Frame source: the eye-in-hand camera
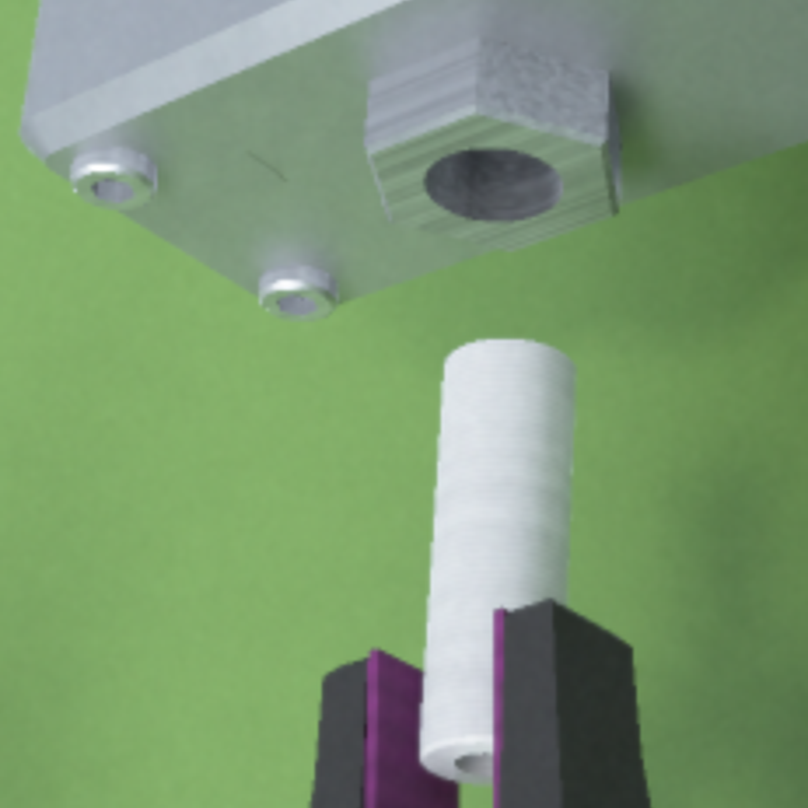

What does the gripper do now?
Shift the grasped bushing 1.5 mm to the left and 4.8 mm further from the camera. Then slide it straight in.
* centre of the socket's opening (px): (493, 185)
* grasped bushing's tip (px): (510, 370)
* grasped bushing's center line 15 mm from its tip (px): (497, 622)
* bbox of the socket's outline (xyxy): [423, 148, 563, 222]
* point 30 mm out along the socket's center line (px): (466, 655)
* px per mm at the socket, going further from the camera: 8.8
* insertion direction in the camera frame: [0.05, -0.89, 0.46]
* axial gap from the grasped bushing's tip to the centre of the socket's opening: 14.9 mm
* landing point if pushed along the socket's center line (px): (522, 143)
